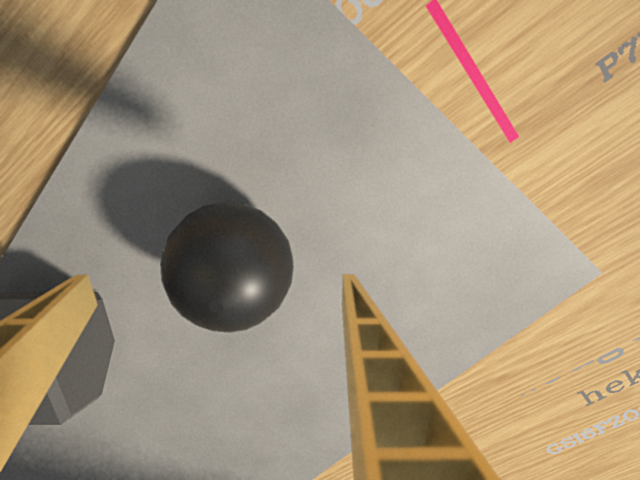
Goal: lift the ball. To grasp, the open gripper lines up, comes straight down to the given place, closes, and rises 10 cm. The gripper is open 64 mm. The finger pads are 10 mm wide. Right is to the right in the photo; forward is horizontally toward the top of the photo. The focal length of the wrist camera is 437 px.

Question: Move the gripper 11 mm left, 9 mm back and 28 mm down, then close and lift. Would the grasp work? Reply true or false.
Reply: false

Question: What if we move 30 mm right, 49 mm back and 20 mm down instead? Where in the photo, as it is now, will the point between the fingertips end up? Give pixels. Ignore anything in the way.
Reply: (329, 369)

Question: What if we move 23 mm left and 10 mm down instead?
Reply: (143, 269)

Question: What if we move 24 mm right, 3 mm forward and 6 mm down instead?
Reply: (311, 266)

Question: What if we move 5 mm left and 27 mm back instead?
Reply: (209, 365)
